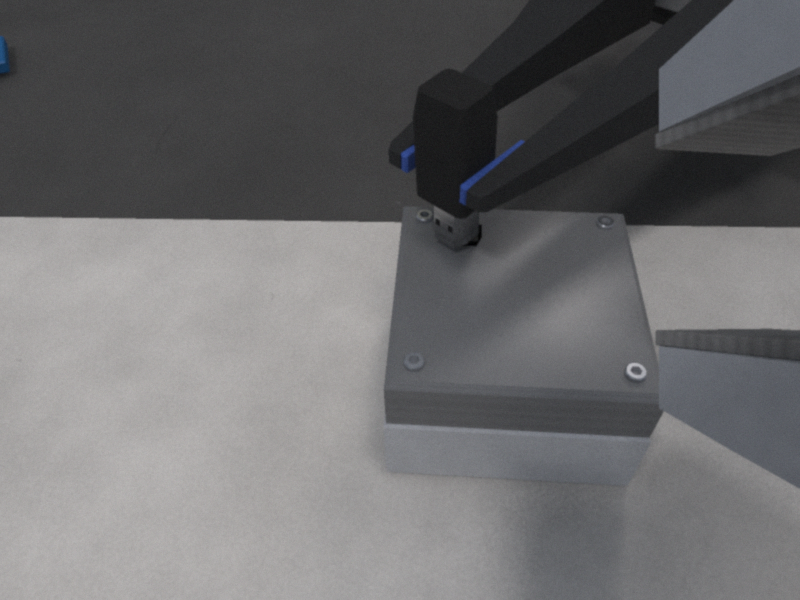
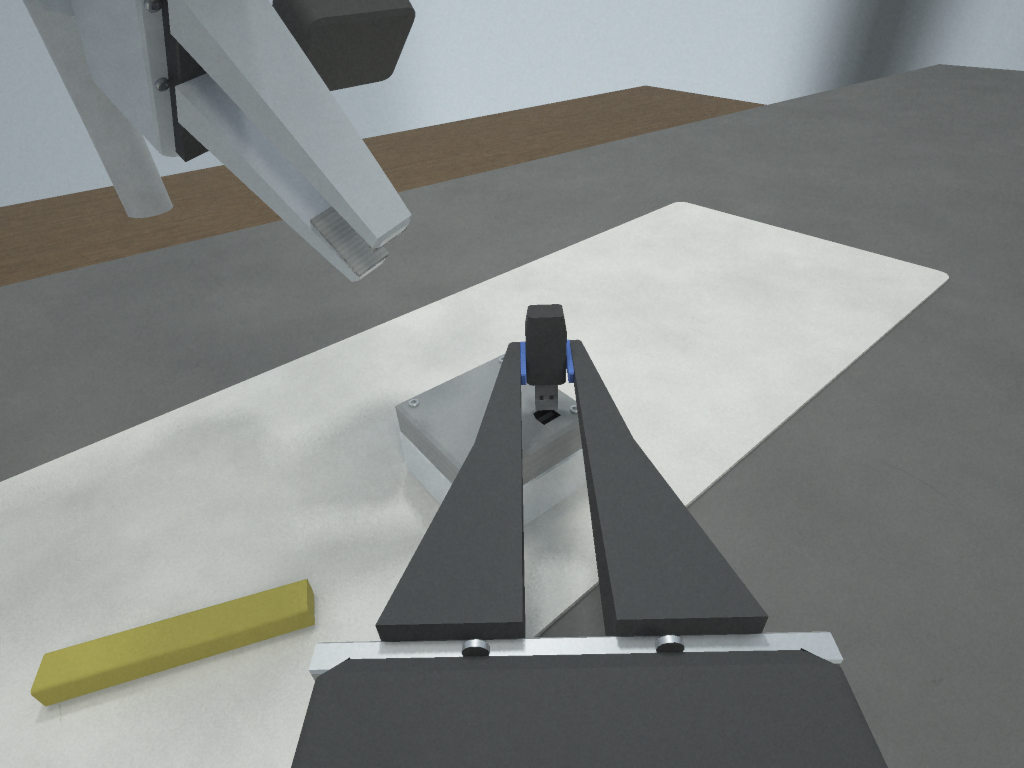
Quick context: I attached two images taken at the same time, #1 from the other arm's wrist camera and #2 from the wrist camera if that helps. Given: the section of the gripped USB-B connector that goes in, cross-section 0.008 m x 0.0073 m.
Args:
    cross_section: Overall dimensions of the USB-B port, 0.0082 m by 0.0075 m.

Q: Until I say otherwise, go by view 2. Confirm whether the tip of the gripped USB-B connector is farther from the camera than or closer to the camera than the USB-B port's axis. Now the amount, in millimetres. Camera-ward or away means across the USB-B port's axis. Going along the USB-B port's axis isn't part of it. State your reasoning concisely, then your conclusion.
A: View 2: tip at [546, 404], USB-B port at [545, 415]
View 1: tip at [454, 234], USB-B port at [464, 234]
Let g be the gap along the axis, d the offset away from view 2's camera, and s the offset to the right in view 2
s ≈ 0.2 mm
In view 2 it looks 3.8 mm out along the axis: 0.76 g + 0.65 d = 3.8
In view 1 it looks -0.2 mm out along the axis: 0.74 g - 0.53 d + 0.42 s = -0.2
Solving: g = 2.1 mm, d = 3.4 mm
Answer: farther, 3.4 mm

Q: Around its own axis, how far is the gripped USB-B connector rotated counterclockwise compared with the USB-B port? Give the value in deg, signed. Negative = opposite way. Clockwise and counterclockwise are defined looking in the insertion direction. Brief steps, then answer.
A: Across its tip, its midline runs from [535, 405] to [557, 404]
Matched to the USB-B port, that would run from [537, 409] to [554, 400]
So it's rolled about 38° clockwise
Answer: -38

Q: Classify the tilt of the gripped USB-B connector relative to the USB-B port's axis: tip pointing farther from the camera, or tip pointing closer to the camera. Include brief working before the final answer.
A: Tip at [546, 404]
30 mm back along its center line: [545, 331]
If it were straight, that would be at [545, 334]
The difference has a component of 2.7 px farther from the camera
At about 1.59 px/mm, that's 2.7 / 1.59 = 1.7 mm
Its upper end leans asin(1.7 / 30) = 3° that way, so its tip points closer to the camera
Answer: closer

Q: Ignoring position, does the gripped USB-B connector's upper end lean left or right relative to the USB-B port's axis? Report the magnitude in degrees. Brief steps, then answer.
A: Tip at [546, 404]
30 mm back along its center line: [545, 331]
If it were straight, that would be at [545, 334]
The difference has a component of 0.6 px right
At about 3.02 px/mm, that's 0.6 / 3.02 = 0.2 mm
Its upper end leans asin(0.2 / 30) = 0° that way
Answer: 0 degrees
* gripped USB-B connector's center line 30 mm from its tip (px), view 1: [454, 124]
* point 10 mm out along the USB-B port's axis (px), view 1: [466, 201]
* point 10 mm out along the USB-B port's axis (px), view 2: [545, 393]
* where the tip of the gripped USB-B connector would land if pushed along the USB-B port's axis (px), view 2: [546, 409]
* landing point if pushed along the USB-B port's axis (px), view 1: [454, 241]
